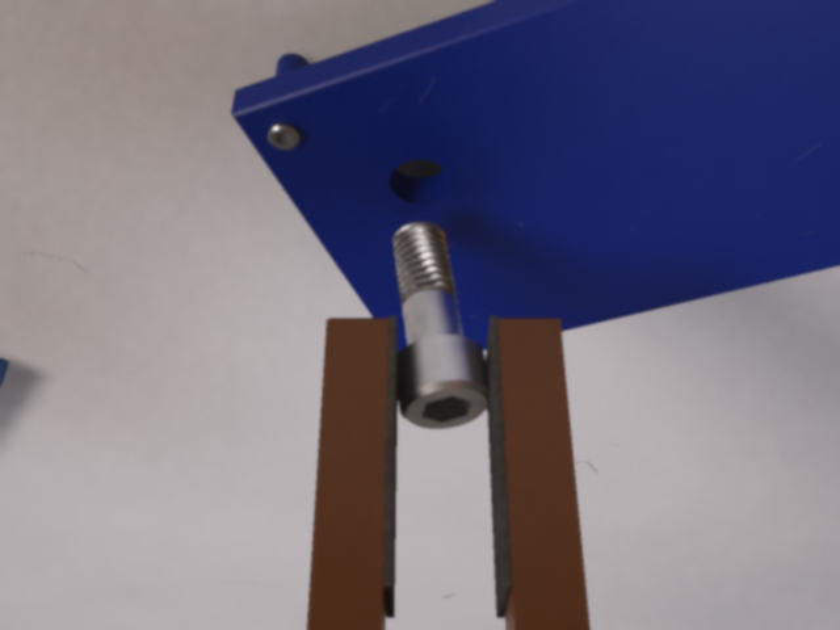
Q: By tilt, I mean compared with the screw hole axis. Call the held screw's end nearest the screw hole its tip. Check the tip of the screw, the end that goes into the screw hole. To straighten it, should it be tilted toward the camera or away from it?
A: Away from it
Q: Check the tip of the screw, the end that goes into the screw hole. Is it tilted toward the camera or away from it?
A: Toward the camera
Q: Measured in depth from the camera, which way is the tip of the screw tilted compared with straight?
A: Toward the camera
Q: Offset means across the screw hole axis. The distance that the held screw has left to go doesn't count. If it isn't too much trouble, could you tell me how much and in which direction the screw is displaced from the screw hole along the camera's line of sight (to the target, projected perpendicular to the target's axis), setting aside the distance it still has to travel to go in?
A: 5.3 mm away from the camera
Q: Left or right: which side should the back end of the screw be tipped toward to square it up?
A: Left
